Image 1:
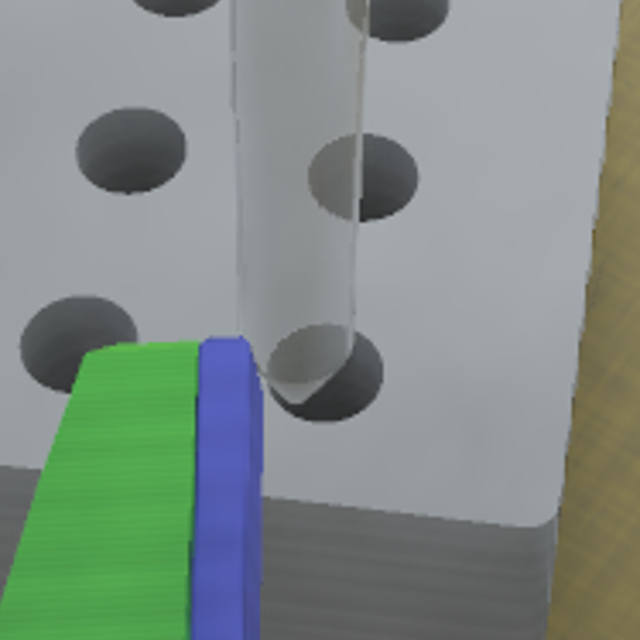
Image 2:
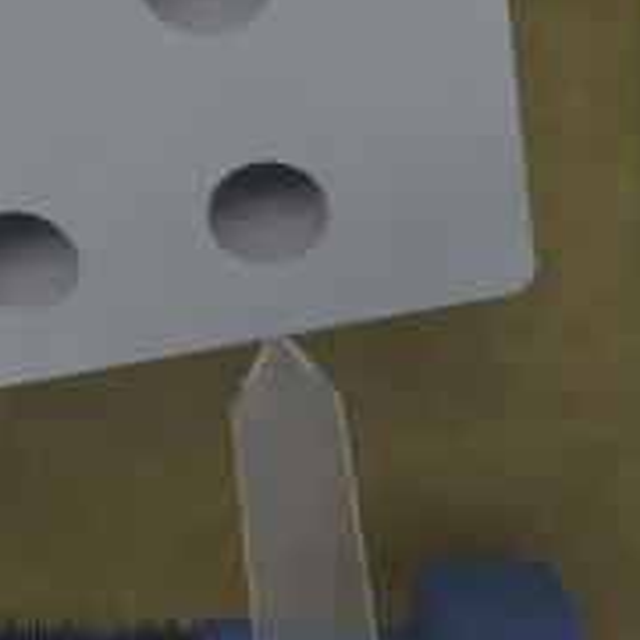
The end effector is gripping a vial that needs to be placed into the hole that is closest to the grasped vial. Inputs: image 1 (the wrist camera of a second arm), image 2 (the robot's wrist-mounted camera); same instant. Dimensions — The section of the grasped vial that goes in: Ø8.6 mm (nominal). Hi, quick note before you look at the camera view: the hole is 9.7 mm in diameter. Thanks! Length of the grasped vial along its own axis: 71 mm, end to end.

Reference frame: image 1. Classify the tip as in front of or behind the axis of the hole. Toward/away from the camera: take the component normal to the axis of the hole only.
In front
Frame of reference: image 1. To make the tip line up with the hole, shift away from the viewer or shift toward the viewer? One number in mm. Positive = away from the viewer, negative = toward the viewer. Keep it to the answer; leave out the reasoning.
6.3
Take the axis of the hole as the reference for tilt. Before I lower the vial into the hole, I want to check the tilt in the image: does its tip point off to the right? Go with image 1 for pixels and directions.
No
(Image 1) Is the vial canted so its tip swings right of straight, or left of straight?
Left
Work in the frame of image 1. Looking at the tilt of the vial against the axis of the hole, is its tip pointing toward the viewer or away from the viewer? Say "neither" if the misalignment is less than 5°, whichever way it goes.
neither
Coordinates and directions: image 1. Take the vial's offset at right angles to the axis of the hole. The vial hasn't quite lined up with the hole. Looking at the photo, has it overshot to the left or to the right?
It has overshot to the left.
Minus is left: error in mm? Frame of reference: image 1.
-2.4 mm
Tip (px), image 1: (296, 392)
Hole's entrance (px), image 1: (325, 372)
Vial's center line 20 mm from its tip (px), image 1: (297, 236)
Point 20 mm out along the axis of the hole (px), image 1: (315, 228)
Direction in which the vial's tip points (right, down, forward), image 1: [-0.10, 0.56, 0.82]
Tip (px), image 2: (278, 345)
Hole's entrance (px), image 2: (268, 215)
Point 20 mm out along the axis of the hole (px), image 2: (279, 395)
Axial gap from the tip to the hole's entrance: 7.3 mm
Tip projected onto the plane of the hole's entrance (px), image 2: (274, 283)
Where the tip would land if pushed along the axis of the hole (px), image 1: (300, 440)
